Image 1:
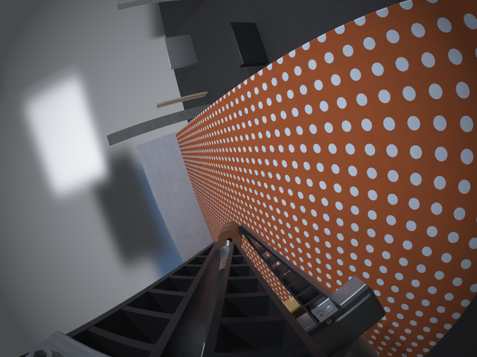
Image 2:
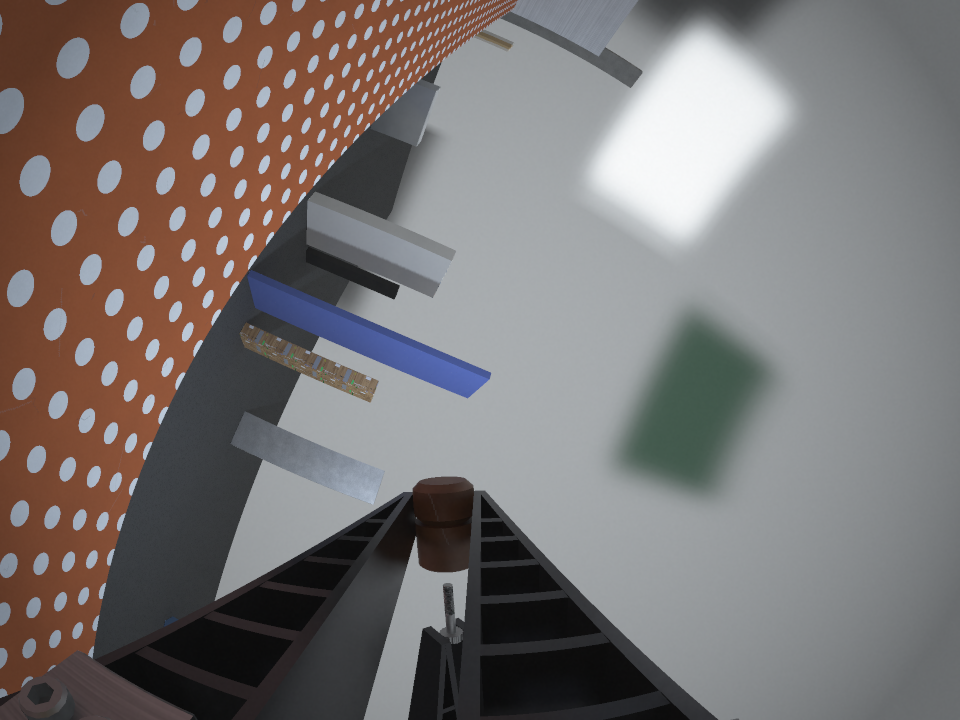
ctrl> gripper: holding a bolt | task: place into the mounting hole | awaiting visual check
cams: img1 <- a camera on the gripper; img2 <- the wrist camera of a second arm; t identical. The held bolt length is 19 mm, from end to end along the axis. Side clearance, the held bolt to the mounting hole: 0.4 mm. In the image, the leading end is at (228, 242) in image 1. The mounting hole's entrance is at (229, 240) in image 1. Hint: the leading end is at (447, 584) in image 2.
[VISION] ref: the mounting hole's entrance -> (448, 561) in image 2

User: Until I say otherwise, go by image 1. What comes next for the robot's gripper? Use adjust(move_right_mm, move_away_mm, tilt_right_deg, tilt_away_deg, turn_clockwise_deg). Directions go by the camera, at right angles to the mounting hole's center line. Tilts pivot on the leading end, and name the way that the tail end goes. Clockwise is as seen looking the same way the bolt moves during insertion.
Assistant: adjust(0.8, 1.9, -1, 0, 0)
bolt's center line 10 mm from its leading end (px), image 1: (226, 247)
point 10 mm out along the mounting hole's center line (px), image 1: (228, 246)
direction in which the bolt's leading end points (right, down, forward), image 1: [0.02, -0.02, 1.00]
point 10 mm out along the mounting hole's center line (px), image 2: (451, 592)
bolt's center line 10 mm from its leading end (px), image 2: (449, 613)
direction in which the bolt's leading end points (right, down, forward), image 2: [-0.04, -0.99, 0.14]
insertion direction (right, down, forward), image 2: [-0.06, -0.99, 0.13]
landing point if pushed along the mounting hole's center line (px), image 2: (445, 559)
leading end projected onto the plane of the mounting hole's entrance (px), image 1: (229, 238)

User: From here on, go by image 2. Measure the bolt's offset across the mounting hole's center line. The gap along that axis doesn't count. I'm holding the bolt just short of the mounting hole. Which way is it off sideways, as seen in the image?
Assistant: Left.

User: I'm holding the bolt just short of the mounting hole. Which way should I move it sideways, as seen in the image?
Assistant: Right.
